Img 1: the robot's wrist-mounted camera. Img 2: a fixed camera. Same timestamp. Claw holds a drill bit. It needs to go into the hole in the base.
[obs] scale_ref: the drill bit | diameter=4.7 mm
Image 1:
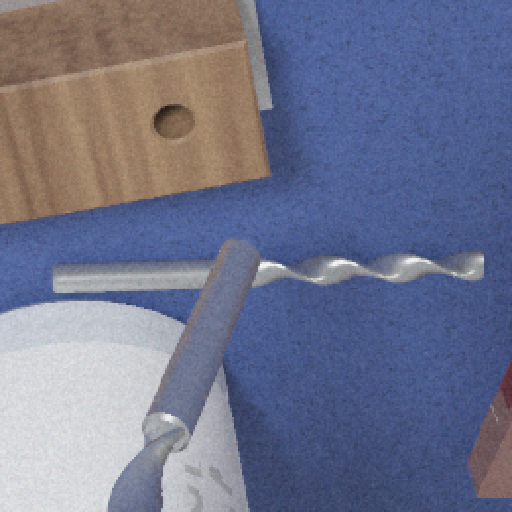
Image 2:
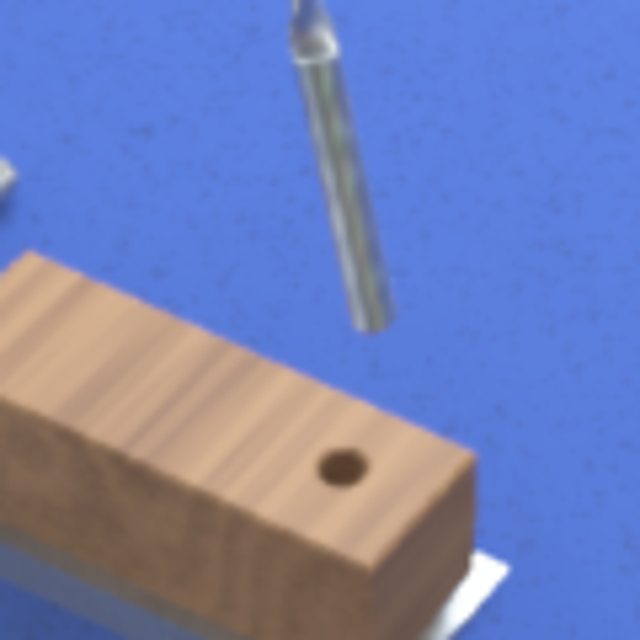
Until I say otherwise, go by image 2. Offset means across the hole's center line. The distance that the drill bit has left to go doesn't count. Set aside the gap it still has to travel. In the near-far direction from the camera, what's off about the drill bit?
It's too near the camera.
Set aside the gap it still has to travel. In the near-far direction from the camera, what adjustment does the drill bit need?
Move it farther from the camera.
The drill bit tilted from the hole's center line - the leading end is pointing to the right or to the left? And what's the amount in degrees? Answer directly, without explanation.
12° right
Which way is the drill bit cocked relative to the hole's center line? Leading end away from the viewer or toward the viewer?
toward
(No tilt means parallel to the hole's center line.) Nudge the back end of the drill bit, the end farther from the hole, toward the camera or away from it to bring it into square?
Toward the camera
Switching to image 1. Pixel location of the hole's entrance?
[174, 124]
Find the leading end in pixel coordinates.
[240, 255]
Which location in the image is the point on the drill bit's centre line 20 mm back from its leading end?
[194, 364]
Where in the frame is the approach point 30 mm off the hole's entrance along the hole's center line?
[198, 280]
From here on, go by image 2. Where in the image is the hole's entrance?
[342, 467]
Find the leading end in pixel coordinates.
[376, 323]
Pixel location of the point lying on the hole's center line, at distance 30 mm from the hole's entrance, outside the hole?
[343, 261]
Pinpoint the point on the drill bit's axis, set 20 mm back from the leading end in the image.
[337, 149]
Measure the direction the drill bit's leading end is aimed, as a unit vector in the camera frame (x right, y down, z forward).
[0.11, 0.89, 0.45]
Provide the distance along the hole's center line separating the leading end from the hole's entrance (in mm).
25.1
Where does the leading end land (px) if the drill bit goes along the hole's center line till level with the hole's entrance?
[373, 494]
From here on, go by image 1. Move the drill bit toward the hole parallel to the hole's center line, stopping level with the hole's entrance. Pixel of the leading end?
[215, 127]
